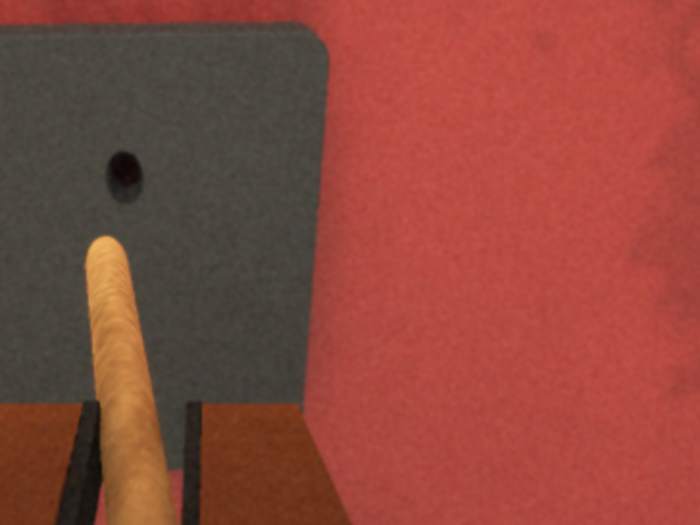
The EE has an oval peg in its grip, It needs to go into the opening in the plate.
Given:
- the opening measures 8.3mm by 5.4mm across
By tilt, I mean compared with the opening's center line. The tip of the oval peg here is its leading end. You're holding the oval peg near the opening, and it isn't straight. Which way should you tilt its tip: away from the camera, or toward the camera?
toward
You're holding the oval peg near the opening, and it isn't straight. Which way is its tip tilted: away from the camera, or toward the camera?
away
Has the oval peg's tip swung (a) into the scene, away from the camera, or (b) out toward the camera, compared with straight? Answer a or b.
a
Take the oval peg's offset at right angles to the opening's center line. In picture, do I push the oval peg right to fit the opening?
Yes
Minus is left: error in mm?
-0.6 mm
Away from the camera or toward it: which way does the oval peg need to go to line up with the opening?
away
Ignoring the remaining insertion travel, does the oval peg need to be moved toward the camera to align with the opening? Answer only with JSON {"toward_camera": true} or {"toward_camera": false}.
{"toward_camera": false}
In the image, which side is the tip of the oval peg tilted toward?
Left
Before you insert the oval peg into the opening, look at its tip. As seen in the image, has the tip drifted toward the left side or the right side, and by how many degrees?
The left side, 7 degrees
